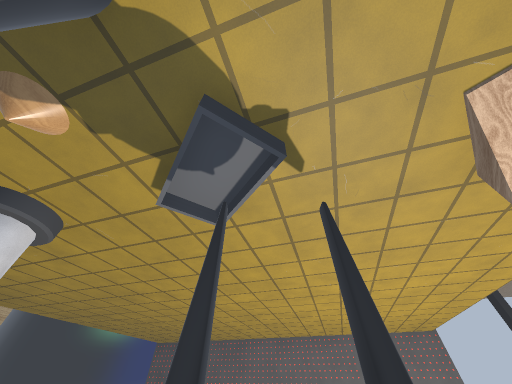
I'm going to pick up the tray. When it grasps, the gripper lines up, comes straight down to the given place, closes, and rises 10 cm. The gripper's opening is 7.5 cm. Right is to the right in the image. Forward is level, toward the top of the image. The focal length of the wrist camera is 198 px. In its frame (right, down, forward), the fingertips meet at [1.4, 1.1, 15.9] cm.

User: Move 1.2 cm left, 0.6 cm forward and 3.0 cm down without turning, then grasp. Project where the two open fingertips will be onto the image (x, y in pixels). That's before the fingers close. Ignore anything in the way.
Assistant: [217, 174] and [301, 175]

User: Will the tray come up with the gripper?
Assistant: Yes

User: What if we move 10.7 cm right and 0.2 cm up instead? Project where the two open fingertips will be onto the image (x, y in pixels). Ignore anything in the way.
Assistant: [361, 208] and [456, 208]

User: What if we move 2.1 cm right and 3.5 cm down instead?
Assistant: [254, 176] and [335, 177]

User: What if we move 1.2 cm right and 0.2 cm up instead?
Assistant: [241, 207] and [335, 207]
